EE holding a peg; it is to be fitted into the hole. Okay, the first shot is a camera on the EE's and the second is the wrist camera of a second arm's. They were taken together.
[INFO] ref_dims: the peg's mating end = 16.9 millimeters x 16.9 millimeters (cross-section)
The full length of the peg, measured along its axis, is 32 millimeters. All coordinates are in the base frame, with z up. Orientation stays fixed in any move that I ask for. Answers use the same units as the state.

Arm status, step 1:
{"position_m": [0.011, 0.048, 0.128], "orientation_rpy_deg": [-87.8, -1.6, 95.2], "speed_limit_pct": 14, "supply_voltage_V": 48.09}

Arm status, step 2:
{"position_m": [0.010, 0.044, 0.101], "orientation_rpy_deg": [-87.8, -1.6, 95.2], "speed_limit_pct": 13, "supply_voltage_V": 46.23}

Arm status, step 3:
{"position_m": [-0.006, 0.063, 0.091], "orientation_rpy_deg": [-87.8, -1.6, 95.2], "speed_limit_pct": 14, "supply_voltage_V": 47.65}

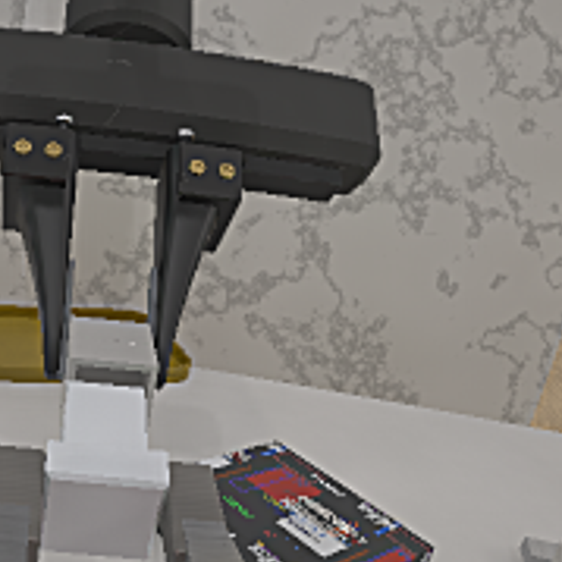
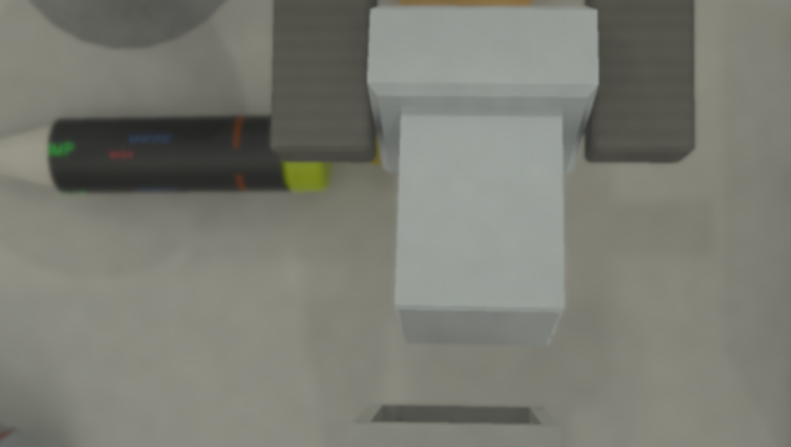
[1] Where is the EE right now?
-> [-0.006, 0.063, 0.091]
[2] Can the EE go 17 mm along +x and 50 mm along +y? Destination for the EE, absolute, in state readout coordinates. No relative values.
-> [0.011, 0.113, 0.091]
